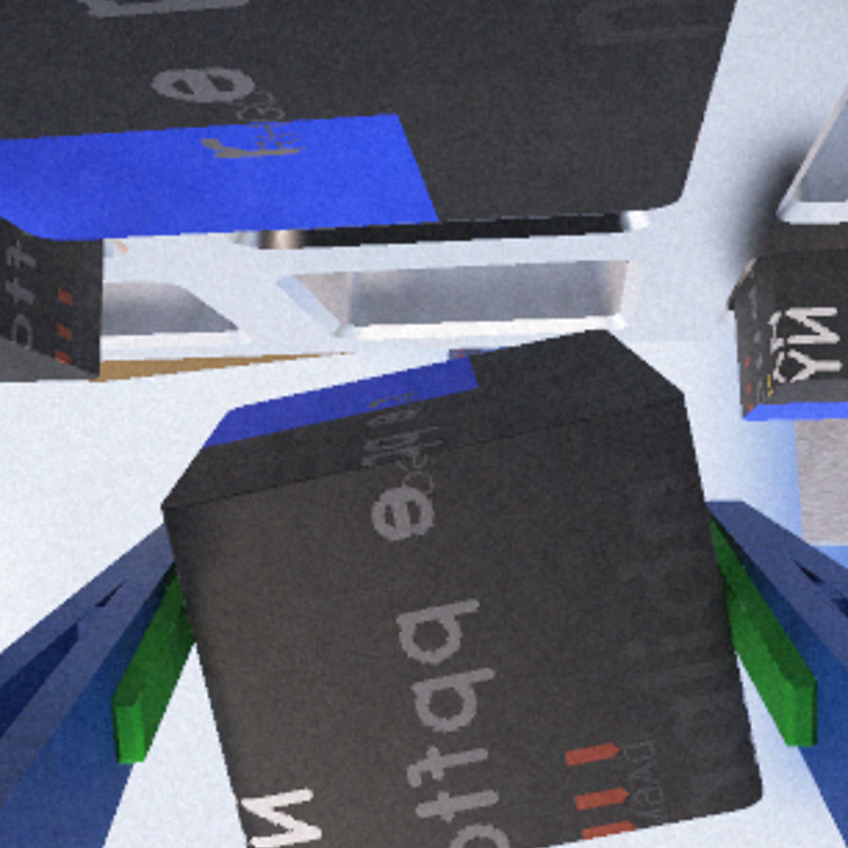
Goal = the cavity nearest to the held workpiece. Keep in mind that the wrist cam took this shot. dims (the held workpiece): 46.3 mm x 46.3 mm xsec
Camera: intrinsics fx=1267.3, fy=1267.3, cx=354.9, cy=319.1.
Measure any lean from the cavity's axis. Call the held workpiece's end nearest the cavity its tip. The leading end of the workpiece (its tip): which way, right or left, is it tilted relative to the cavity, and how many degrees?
Left, 11.7°
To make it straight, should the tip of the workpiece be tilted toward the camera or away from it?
The tip should be tilted 18.3° away from the camera.
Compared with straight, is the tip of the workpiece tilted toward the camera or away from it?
The tip is tilted 18.3° toward the camera.
